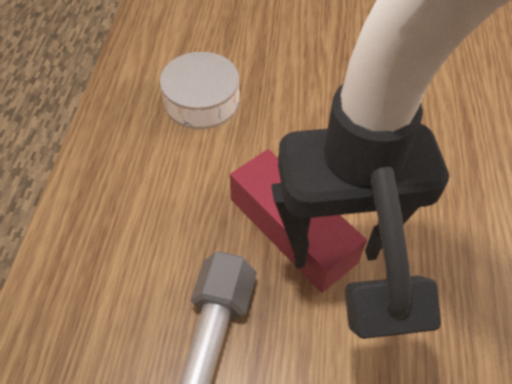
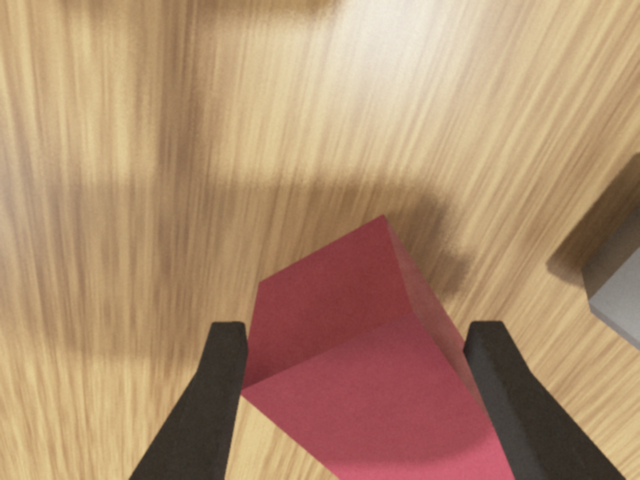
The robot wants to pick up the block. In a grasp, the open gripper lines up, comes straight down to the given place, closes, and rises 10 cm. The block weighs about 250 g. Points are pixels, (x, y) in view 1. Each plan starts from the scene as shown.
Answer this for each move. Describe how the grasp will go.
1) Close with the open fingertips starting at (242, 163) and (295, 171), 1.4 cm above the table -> A finger catches its edge, and pushes it aside.
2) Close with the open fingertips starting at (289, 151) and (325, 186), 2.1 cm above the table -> The fingers miss it, and close on air.
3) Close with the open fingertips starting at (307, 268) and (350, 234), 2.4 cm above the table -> It's held firmly, and lifts cleanly.
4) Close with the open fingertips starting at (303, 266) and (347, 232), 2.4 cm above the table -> It's held firmly, and lifts cleanly.
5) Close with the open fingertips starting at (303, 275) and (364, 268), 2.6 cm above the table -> It slips out as the fingers close.
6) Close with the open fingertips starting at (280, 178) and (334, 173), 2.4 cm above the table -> A finger hits the block on the way in.
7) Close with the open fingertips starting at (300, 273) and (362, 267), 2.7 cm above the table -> It slips out as the fingers close.
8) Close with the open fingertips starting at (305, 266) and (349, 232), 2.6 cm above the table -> It's held firmly, and lifts cleanly.
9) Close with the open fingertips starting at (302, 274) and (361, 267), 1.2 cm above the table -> It slips out as the fingers close.
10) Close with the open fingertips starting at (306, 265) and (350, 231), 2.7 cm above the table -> It's held firmly, and lifts cleanly.
